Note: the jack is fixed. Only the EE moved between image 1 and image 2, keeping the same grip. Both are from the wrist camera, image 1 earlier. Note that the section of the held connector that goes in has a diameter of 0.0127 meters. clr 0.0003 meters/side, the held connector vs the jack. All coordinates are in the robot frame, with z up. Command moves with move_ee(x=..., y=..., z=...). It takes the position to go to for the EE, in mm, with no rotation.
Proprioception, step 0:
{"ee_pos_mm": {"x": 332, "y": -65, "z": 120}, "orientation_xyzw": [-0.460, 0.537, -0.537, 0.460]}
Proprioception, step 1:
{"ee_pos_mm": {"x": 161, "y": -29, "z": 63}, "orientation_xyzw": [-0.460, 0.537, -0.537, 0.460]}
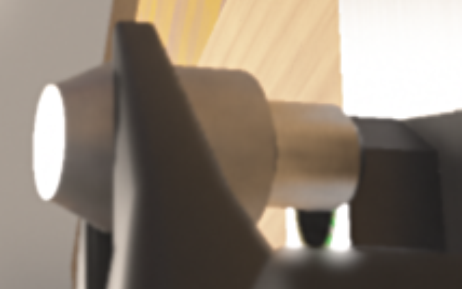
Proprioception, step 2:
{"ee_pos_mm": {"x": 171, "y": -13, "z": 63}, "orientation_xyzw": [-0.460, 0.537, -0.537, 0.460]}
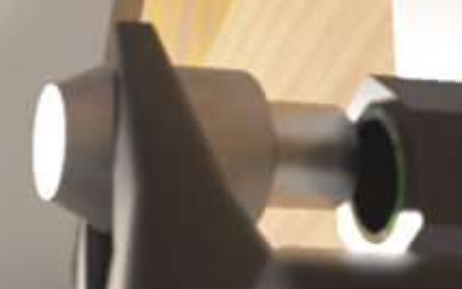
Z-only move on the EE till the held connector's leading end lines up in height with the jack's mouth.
move_ee(x=171, y=-13, z=62)
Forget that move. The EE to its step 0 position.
move_ee(x=332, y=-65, z=120)
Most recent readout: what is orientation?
[-0.460, 0.537, -0.537, 0.460]
